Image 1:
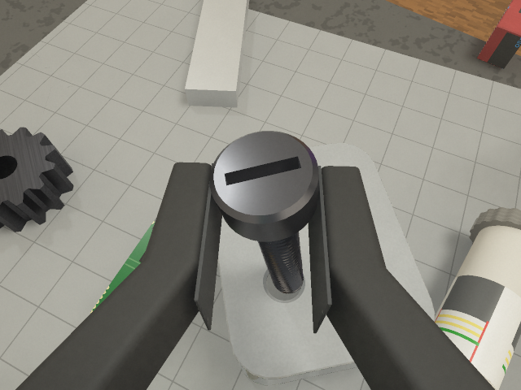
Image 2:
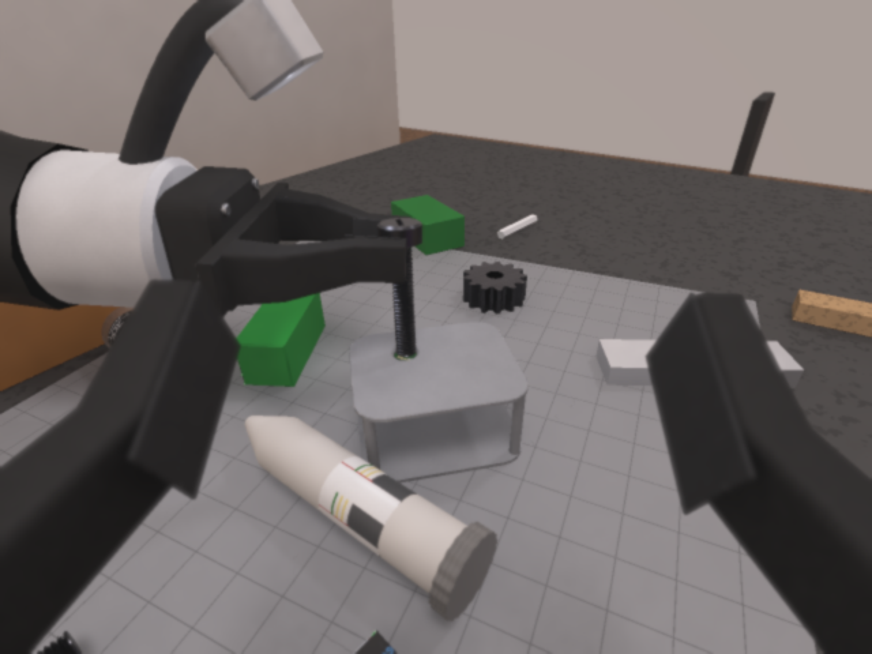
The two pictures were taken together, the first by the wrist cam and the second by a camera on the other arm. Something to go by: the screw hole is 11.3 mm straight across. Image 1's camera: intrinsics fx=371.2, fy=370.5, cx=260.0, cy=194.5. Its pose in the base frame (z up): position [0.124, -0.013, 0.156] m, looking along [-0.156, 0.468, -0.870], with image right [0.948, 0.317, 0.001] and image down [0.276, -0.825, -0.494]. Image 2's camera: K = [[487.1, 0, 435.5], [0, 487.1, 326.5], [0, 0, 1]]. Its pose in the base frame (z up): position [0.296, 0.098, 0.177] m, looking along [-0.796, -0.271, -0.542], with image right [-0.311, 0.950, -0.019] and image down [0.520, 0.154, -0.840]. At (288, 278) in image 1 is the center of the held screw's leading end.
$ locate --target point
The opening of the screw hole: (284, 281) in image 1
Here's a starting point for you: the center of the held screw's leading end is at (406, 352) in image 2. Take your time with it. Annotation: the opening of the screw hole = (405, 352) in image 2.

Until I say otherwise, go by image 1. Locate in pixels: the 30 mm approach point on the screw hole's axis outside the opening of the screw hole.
(290, 246)
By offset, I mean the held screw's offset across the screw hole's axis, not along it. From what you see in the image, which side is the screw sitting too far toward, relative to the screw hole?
The right
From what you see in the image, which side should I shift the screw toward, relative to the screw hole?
The left
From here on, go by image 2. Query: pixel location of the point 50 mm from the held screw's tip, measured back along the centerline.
(401, 251)
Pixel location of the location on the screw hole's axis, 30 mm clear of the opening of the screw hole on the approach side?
(401, 298)
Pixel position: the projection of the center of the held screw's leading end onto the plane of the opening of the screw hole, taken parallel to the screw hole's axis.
(406, 353)
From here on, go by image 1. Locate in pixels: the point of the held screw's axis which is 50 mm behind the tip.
(270, 205)
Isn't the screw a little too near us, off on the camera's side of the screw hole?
No
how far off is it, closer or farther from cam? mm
farther, 1 mm
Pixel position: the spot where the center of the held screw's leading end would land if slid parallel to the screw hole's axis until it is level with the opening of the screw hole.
(287, 279)
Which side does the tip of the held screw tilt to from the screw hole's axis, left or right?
Right
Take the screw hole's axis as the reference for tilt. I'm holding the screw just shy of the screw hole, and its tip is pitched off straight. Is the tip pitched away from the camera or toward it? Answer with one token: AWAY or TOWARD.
AWAY
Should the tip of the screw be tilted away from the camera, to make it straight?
No
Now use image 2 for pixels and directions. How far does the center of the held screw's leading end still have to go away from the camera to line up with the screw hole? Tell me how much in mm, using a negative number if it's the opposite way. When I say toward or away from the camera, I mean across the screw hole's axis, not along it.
1
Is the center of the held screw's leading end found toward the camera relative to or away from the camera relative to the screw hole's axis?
Toward
